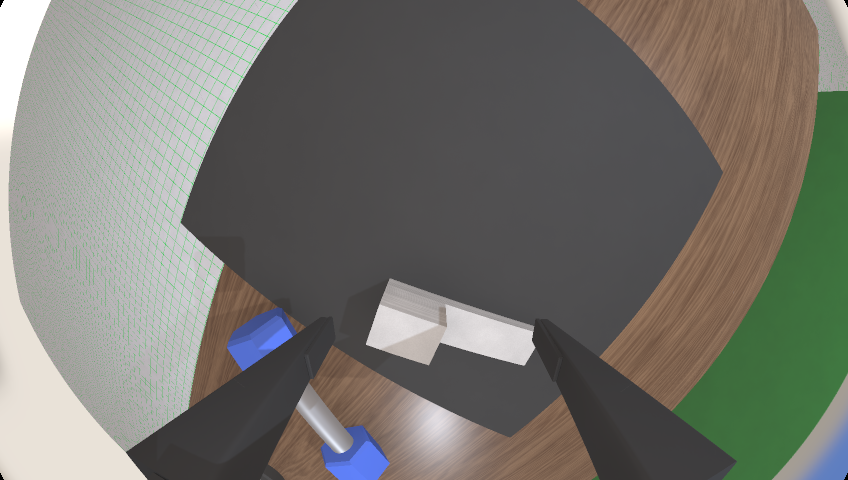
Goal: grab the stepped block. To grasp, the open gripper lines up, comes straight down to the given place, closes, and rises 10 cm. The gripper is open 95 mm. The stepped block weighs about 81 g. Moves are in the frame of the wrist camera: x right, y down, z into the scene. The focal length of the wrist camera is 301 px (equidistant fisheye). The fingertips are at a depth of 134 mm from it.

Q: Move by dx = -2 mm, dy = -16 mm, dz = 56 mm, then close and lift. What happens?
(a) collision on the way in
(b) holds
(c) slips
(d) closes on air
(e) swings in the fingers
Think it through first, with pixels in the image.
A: Open fingertips: (355, 279) and (501, 280)
Their height above the table: 27 mm
Way in: clear.
Between the pads: nothing. They close 3 mm to the side of it.
Answer: d
